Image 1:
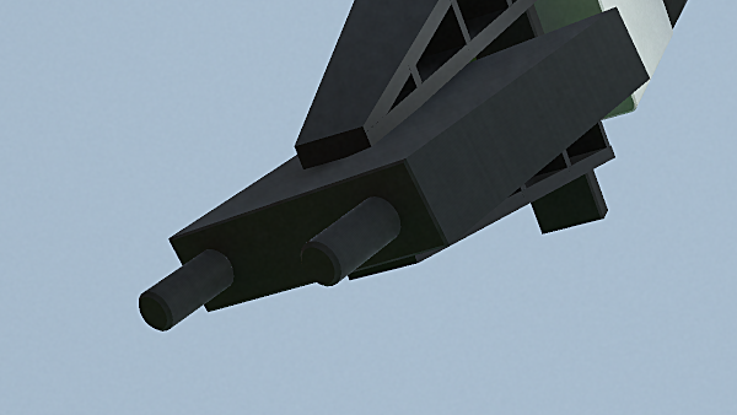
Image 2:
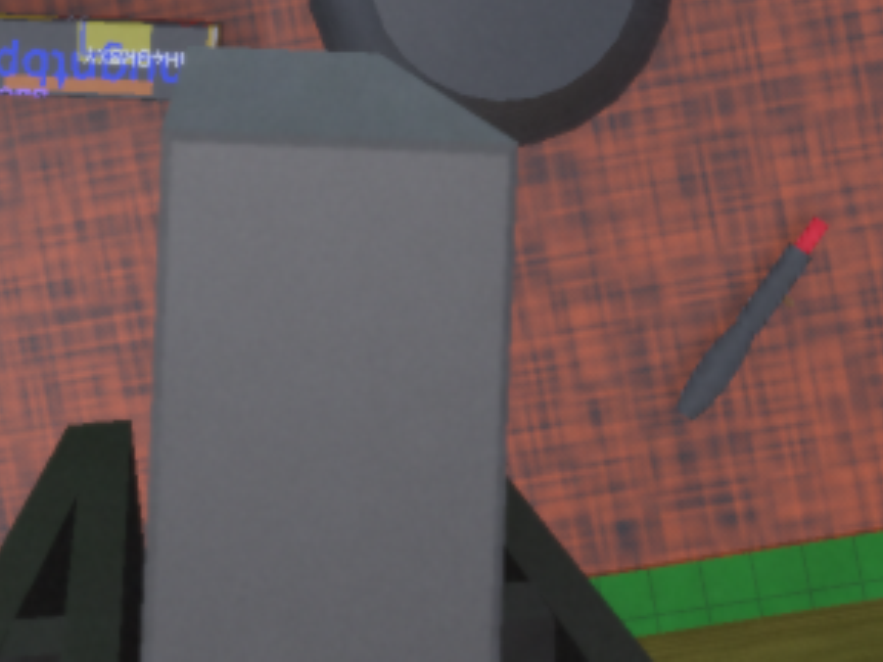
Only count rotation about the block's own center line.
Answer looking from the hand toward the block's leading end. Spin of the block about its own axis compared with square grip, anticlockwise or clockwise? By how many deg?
7 degrees clockwise
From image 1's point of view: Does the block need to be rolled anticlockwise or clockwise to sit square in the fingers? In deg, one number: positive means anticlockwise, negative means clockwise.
-7
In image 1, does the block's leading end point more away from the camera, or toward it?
Toward
